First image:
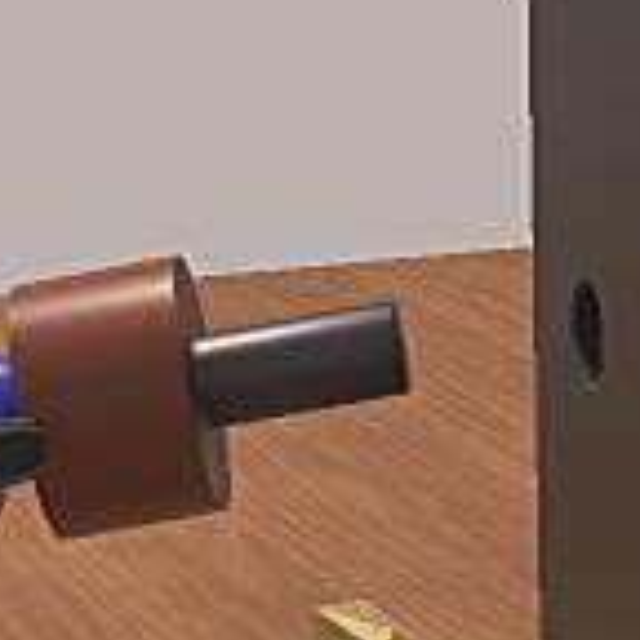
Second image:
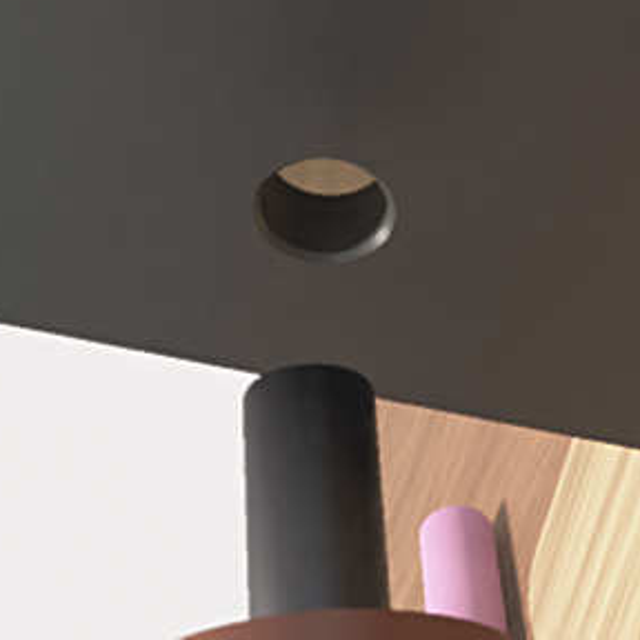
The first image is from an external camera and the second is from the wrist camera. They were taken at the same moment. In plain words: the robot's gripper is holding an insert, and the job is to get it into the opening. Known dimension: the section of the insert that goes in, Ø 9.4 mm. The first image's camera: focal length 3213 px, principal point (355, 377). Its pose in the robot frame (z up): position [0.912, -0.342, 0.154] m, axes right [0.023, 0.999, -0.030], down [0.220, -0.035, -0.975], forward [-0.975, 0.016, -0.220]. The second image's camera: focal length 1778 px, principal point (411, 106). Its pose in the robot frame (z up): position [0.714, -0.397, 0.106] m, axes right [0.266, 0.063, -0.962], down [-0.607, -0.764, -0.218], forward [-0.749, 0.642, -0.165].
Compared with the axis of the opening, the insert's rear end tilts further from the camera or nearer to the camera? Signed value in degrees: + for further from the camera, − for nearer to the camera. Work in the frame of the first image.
+16
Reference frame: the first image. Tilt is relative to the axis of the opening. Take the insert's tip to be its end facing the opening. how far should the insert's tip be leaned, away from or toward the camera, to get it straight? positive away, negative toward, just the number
+16°
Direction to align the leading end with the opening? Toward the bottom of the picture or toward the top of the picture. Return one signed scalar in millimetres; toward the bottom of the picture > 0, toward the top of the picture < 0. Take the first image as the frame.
0
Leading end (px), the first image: (403, 346)
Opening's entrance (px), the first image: (586, 333)
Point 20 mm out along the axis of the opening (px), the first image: (389, 348)
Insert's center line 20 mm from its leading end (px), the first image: (203, 383)
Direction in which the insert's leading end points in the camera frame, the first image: [0.98, -0.18, -0.07]
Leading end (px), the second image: (308, 392)
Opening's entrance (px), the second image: (323, 212)
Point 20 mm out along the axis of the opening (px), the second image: (309, 407)
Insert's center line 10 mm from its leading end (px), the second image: (315, 527)
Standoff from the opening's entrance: 19 mm
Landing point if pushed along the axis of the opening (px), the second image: (321, 212)
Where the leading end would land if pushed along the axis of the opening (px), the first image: (586, 332)
